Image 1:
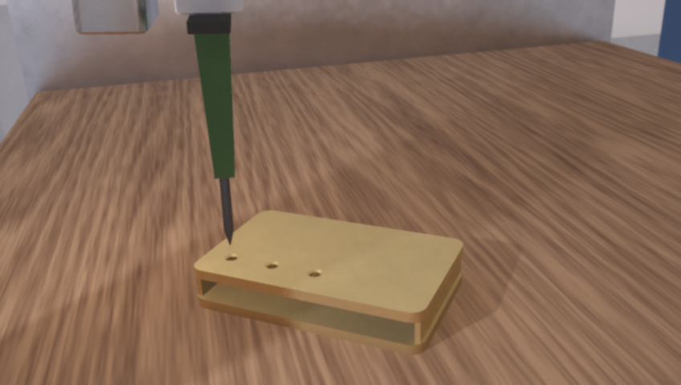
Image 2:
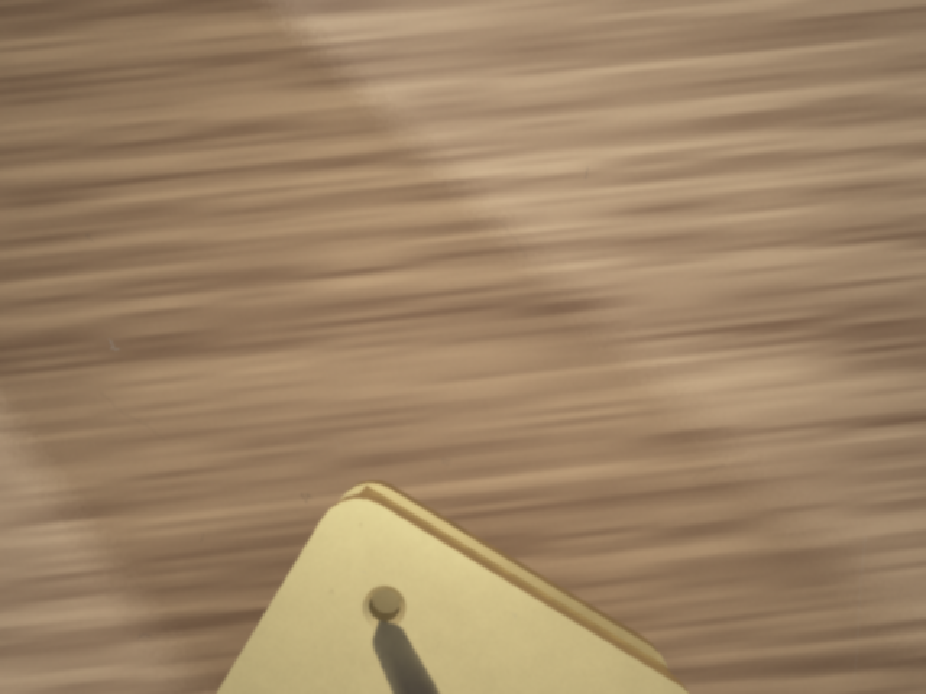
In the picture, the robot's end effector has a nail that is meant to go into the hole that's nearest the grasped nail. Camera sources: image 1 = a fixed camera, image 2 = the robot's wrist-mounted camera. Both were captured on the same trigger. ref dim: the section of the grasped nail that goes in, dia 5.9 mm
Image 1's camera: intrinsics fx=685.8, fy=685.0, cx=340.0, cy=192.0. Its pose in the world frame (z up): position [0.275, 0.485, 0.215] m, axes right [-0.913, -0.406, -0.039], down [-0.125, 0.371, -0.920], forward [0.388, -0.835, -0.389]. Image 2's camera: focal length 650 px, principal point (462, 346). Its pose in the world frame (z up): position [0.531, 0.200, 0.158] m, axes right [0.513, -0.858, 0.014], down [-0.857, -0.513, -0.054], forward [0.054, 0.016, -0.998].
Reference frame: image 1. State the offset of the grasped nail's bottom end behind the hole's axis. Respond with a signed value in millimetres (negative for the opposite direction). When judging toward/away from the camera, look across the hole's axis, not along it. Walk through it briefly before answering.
Image 1: tip at (230, 244), hole at (231, 257)
Image 2: tip at (380, 622), hole at (384, 607)
Let g be the gap along the axis, d the offset away from image 1's camera, and s the offset to the right in image 1
s ≈ 0.0 mm
In image 1 it looks 7.3 mm out along the axis: 0.89 g + 0.46 d = 7.3
In image 2 it looks 0.1 mm across the axis (right is positive): 0.93 d + 0.37 s = 0.1
Solving: g = 8.1 mm, d = 0.1 mm
Answer: 0.1
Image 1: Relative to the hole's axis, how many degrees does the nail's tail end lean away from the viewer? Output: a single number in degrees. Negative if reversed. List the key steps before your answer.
If it were straight, the nail would be seen about 63° from end-on
It's seen about 80° from end-on
Its tail end leans 80 - 63 = 17° away from the viewer, so its tip points toward the viewer
Answer: 17
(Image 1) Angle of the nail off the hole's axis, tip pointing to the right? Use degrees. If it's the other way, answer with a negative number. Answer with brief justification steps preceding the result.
Tip at (230, 244)
30 mm back along its center line: (225, 194)
If it were straight, that would be at (224, 197)
The difference has a component of 1.2 px to the right
At about 1.77 px/mm, that's 1.2 / 1.77 = 0.7 mm
Its tail end leans asin(0.7 / 30) = 1° that way, so its tip points to the left
Answer: -1
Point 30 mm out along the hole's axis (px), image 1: (226, 210)
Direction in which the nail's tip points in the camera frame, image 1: [0.07, 0.99, 0.11]
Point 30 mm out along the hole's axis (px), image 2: (363, 675)
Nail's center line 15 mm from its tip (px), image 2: (396, 655)
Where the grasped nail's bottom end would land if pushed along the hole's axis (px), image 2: (384, 607)
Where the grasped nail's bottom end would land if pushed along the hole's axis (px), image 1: (231, 257)
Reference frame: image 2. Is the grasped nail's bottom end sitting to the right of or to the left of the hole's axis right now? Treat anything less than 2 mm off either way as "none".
none
